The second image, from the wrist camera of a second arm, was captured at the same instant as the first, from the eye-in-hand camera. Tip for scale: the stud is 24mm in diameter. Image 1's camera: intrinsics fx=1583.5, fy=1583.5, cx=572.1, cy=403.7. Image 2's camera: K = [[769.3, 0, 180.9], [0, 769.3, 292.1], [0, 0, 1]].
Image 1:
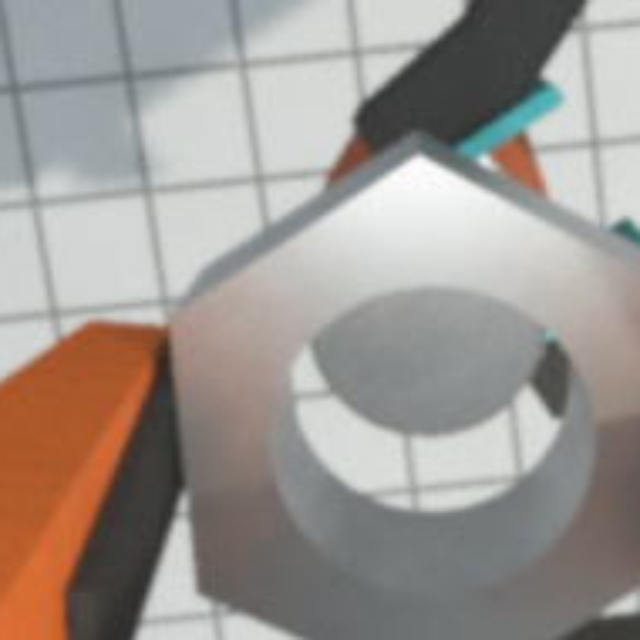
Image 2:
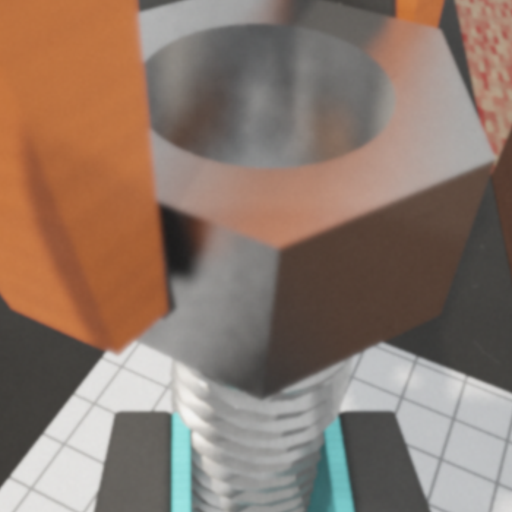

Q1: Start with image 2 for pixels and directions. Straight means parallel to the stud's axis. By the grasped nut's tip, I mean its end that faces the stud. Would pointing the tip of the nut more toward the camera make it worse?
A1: No
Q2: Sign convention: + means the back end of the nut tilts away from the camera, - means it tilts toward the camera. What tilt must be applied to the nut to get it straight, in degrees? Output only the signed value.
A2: +1.8
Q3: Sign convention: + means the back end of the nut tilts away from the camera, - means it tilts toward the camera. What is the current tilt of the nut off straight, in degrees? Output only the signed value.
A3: -1.8
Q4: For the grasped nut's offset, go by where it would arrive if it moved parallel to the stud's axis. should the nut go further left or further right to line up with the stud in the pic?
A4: further right
